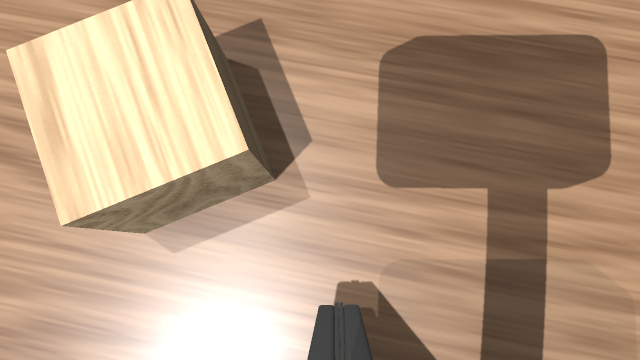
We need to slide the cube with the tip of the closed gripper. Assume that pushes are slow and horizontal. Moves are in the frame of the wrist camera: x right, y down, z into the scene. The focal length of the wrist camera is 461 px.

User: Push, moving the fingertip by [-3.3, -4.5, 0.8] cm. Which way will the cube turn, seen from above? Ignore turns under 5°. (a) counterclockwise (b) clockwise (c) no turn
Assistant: a
